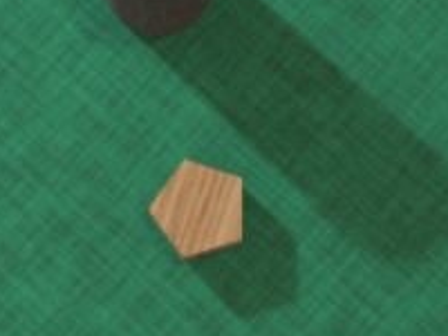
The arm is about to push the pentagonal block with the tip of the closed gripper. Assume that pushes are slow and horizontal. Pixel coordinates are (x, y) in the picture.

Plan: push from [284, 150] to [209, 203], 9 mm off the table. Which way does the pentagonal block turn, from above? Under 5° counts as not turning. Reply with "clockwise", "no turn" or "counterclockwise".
no turn
